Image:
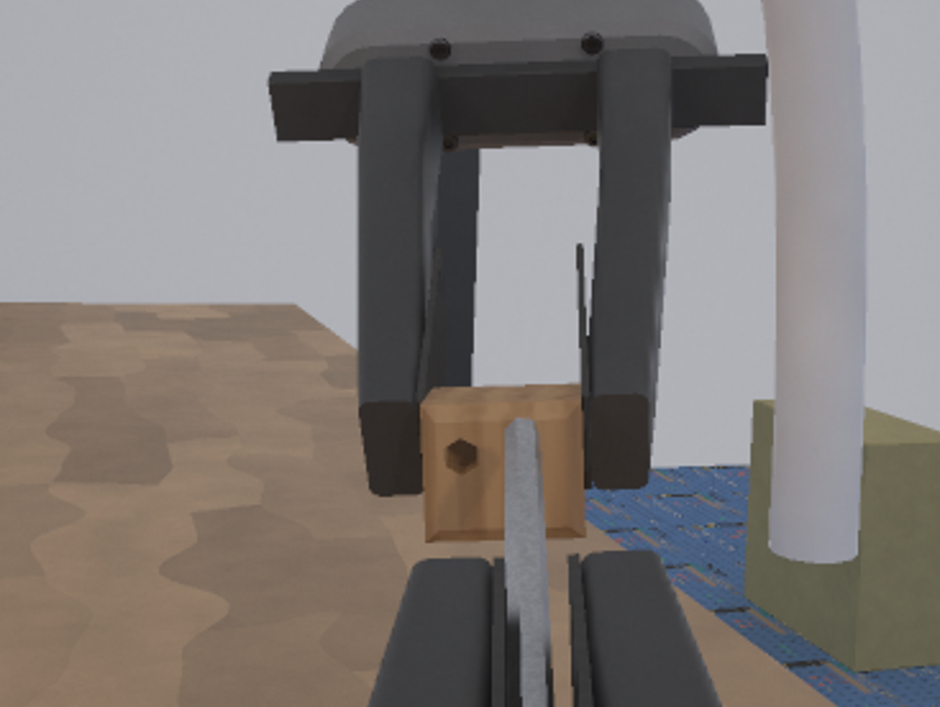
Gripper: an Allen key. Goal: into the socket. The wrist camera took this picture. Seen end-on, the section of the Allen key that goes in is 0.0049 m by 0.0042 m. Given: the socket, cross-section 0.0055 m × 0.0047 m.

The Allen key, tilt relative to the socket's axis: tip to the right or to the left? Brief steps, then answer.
Tip at (522, 431)
50 mm back along its center line: (528, 662)
If it were straight, that would be at (504, 515)
The difference has a component of 23.3 px to the right
At about 9.91 px/mm, that's 23.3 / 9.91 = 2.4 mm
Its rear end leans asin(2.4 / 50) = 3° that way, so its tip points to the left
Answer: left
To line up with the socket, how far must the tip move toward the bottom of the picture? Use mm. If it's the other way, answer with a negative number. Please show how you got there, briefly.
Tip at (522, 431), socket at (461, 456)
Gap along the axis ≈ 12.4 mm
Pushed straight in, it lands at (525, 417)
Its miss has a component of 40.1 px toward the top of the picture
Scale that way ≈ 6.87 px/mm
Offset = 40.1 / 6.87 = 5.8 mm
Answer: 5.8
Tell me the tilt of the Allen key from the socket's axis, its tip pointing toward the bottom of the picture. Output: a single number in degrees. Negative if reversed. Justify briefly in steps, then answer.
Tip at (522, 431)
50 mm back along its center line: (528, 662)
If it were straight, that would be at (504, 515)
The difference has a component of 154.4 px toward the bottom of the picture
At about 9.81 px/mm, that's 154.4 / 9.81 = 15.7 mm
Its rear end leans asin(15.7 / 50) = 18° that way, so its tip points toward the top of the picture
Answer: -18
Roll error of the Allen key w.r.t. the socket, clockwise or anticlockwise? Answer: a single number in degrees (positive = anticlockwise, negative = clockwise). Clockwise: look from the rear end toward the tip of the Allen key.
18
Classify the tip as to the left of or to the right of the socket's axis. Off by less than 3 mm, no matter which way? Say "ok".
right
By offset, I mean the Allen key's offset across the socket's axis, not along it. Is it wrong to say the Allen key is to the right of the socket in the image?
No
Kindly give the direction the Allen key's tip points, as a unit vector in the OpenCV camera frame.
[-0.02, -0.35, 0.94]
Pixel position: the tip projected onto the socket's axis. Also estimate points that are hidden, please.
(453, 473)
